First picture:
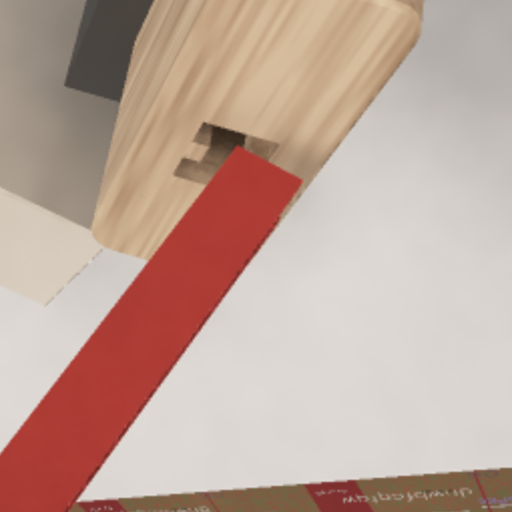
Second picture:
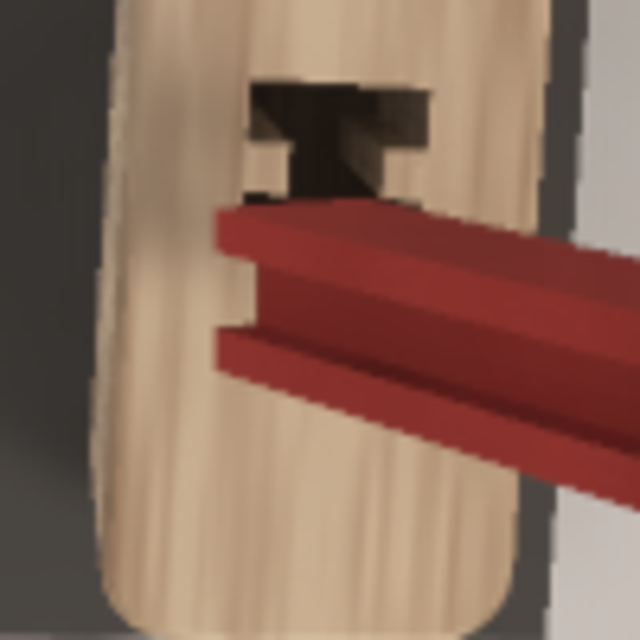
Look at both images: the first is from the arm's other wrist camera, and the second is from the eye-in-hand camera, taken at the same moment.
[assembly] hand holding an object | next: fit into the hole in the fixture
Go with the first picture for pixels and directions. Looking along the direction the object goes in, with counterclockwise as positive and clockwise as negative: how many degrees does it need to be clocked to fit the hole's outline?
-4°
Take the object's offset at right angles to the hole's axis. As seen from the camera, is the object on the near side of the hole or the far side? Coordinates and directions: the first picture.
near
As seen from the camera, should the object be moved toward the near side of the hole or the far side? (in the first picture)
far
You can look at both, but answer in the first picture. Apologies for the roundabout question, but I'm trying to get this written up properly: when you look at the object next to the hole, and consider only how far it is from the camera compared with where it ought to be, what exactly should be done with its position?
Move it farther from the camera
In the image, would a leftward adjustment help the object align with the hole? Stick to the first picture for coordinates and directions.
Yes
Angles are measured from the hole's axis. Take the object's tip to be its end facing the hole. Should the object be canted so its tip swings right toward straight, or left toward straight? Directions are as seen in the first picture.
Left
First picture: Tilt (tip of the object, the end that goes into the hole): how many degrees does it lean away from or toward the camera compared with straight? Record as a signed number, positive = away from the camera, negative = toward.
6°
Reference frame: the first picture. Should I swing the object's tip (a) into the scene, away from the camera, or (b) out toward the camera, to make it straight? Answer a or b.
b
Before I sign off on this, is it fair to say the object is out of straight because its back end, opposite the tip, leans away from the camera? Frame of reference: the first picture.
No
